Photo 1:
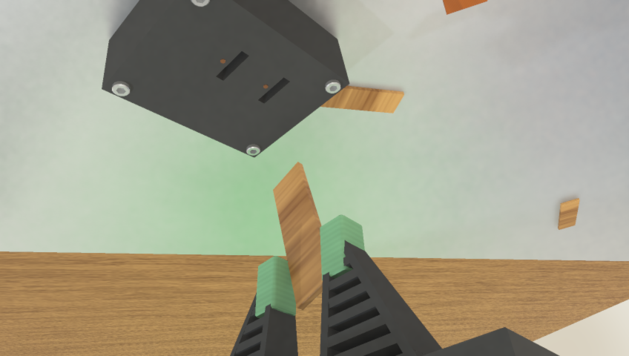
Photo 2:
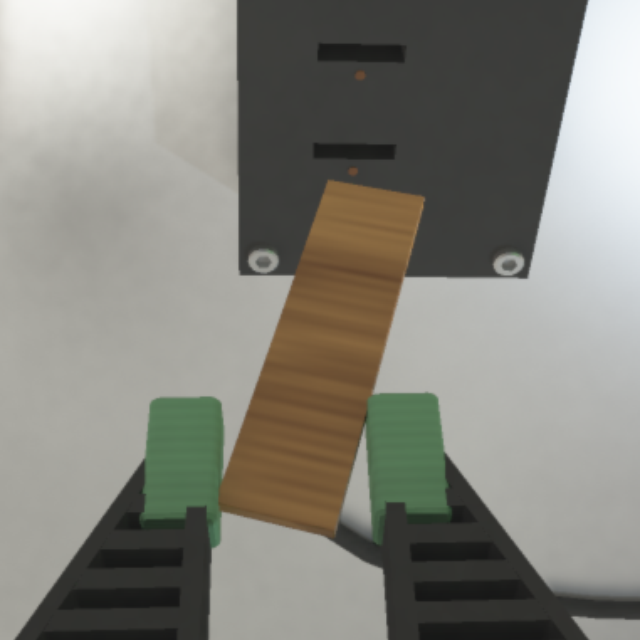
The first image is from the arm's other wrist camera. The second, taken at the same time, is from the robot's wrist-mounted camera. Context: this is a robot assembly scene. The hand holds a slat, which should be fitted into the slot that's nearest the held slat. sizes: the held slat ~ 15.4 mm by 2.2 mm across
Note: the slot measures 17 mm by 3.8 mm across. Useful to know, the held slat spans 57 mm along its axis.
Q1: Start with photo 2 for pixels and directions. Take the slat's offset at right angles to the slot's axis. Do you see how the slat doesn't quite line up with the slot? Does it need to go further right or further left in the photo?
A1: It needs to go further right.
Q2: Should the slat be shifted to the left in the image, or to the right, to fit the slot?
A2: It should be shifted to the right.
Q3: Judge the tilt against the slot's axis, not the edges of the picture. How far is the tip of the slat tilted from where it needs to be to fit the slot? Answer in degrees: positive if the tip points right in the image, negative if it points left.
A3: +18°
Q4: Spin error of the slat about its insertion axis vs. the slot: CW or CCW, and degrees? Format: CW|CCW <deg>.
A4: CCW 2
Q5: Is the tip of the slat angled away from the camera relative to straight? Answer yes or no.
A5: no
